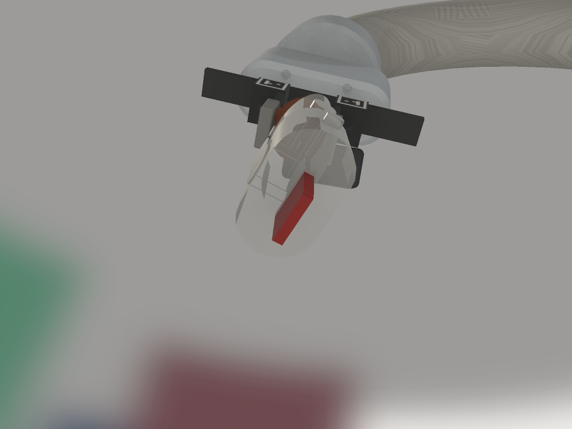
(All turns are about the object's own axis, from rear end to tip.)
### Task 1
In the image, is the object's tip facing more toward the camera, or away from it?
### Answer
Toward

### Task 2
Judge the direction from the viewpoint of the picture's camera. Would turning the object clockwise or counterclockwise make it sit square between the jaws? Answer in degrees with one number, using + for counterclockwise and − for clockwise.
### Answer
19
